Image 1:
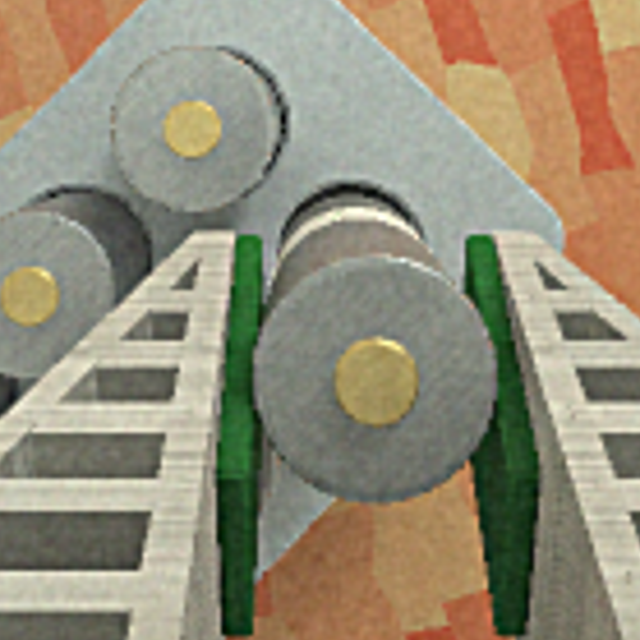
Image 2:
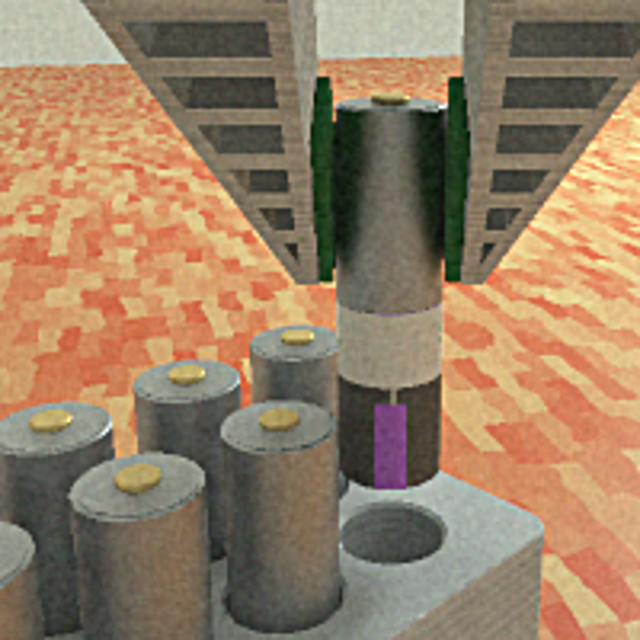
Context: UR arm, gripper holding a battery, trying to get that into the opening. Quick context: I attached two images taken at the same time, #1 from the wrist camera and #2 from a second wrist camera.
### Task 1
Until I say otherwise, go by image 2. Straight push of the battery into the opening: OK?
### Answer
Yes. It's lined up and straight, so push it straight in.
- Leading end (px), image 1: (350, 271)
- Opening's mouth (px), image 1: (349, 258)
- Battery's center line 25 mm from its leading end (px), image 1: (357, 301)
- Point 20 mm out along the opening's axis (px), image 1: (354, 278)
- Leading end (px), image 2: (389, 465)
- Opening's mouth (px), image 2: (391, 530)
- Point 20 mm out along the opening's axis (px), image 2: (391, 430)
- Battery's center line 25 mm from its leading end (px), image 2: (389, 334)
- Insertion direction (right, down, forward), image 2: [0.00, 0.97, 0.25]
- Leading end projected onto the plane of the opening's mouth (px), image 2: (389, 530)
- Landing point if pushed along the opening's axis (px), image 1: (347, 258)
